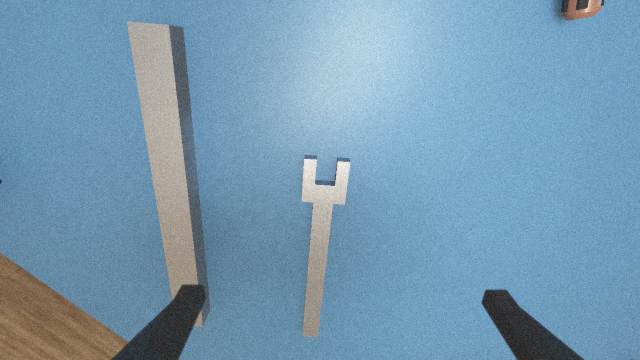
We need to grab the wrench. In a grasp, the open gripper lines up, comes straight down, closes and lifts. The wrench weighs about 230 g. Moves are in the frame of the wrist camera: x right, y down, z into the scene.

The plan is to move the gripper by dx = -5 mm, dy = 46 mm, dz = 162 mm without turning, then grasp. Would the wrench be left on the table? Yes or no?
No
